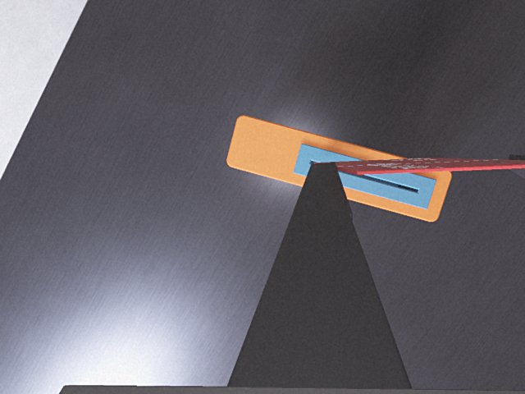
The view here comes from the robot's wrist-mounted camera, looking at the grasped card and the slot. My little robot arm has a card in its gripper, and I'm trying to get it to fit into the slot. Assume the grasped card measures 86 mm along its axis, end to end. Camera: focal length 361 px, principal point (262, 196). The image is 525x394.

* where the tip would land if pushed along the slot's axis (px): (369, 161)
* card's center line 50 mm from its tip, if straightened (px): (401, 162)
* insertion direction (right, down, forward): [0.08, -0.11, 0.99]
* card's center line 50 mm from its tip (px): (410, 164)
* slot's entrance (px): (364, 176)
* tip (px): (370, 161)
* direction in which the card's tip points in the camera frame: [0.02, -0.12, 0.99]
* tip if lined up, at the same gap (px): (365, 176)
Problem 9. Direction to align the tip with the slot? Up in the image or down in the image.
down
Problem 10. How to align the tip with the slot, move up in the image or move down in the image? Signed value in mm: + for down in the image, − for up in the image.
7.5
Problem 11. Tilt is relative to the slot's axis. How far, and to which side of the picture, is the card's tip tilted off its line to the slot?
4° to the left
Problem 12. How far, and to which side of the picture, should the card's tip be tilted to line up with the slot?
4° to the right
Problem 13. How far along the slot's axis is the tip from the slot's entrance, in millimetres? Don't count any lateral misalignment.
Unclear when looking along the axis: about 0 to 14 mm. A side view would help.
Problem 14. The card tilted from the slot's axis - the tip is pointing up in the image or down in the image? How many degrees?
up, 1°
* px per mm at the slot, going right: 2.1
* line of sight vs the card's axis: 16°
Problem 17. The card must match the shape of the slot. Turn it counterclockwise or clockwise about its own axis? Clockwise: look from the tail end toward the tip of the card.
clockwise
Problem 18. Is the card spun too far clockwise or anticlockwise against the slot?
anticlockwise
